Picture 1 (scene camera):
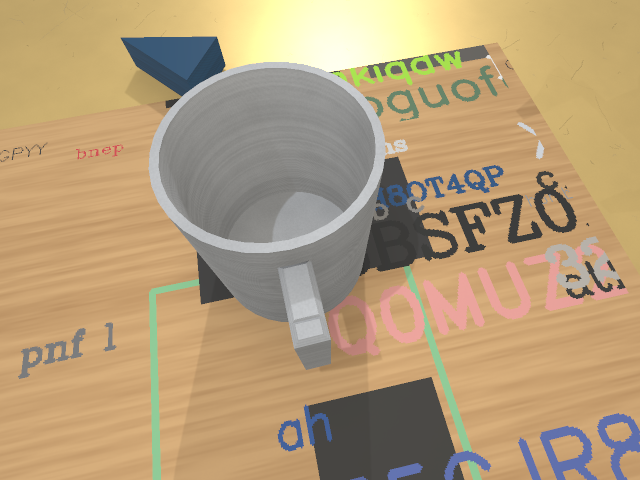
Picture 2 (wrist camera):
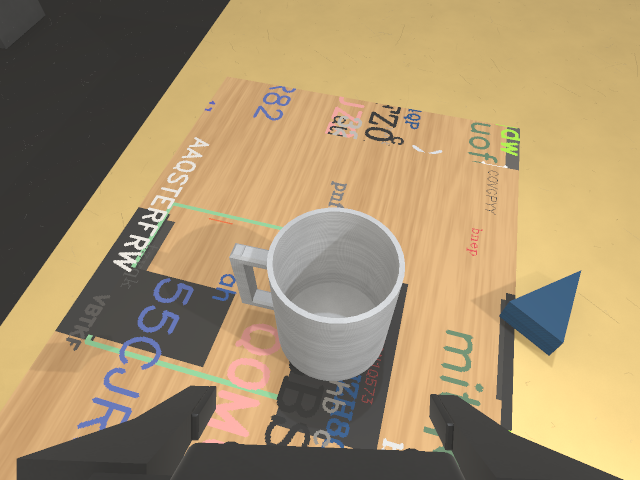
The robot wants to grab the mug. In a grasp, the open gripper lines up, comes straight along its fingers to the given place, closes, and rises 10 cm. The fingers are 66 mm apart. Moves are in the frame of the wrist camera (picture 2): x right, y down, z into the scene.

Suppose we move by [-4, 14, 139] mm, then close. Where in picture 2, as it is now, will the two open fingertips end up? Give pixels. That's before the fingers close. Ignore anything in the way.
[262, 340] and [368, 344]

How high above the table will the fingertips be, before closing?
66 mm

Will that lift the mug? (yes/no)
no

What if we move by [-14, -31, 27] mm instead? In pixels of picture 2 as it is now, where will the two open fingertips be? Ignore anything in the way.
[195, 289] and [374, 295]

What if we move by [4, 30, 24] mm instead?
[242, 456] and [424, 463]

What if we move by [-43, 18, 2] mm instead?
[81, 453] and [290, 461]
